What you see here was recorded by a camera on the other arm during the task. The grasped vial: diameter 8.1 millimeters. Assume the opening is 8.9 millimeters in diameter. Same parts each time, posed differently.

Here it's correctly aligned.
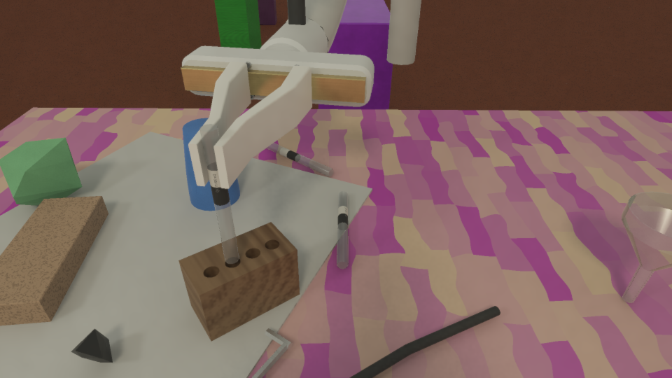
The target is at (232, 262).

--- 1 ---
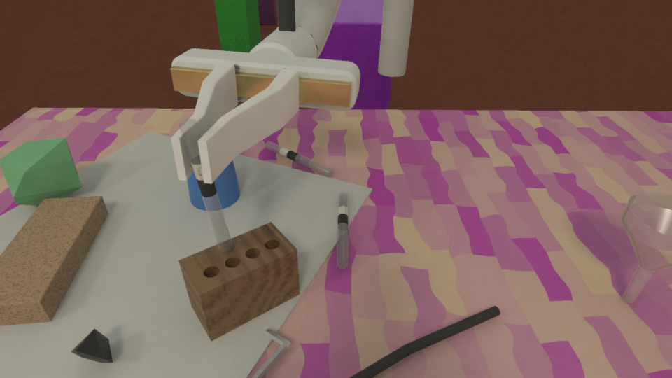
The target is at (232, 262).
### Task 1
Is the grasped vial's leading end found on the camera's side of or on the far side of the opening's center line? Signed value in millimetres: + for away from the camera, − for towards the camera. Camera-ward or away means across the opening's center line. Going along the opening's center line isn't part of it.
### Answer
10.7
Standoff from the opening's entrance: 2.9 mm

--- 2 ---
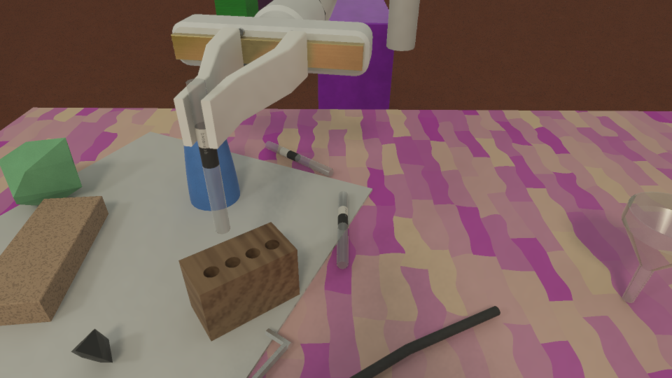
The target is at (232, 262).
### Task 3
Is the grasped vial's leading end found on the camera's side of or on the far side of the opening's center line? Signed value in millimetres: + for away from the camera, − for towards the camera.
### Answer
1.4
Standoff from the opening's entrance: 24.0 mm

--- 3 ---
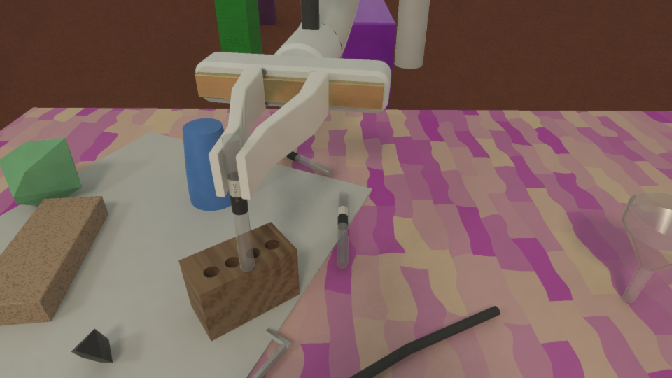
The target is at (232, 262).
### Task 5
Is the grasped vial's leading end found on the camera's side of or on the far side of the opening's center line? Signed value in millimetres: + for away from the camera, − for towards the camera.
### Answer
-8.1
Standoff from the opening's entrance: 1.7 mm

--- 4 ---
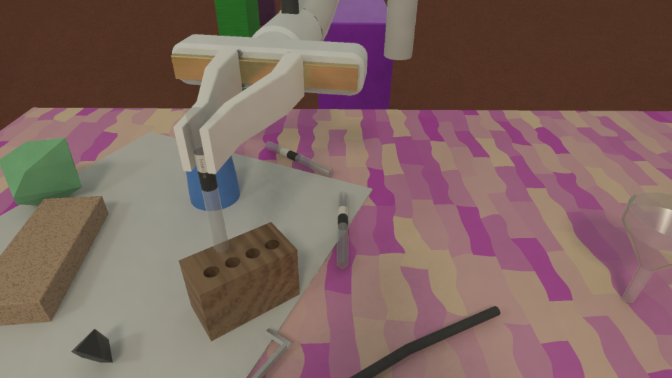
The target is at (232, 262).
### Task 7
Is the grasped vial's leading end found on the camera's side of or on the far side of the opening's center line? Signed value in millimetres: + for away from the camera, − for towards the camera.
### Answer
2.3
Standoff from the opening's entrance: 10.5 mm

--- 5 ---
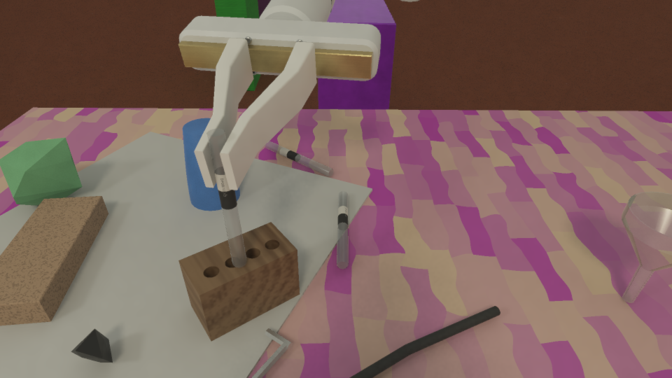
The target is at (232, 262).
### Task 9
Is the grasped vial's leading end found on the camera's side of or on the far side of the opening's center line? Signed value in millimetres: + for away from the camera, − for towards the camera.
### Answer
-2.1
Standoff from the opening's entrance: 0.2 mm

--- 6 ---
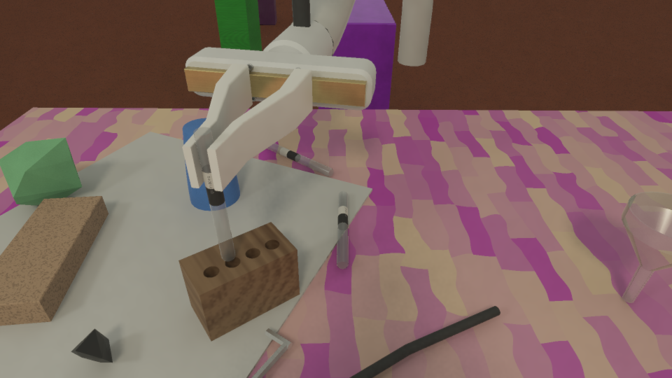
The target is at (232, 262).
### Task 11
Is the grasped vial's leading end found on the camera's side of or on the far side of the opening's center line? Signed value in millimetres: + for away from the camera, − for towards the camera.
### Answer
4.9
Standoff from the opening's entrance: 0.3 mm

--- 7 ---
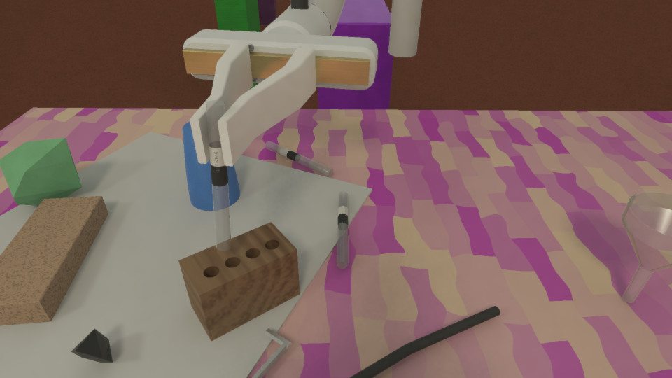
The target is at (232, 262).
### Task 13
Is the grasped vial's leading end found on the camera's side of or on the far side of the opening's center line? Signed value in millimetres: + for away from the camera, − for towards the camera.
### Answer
-0.2
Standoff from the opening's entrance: 13.0 mm
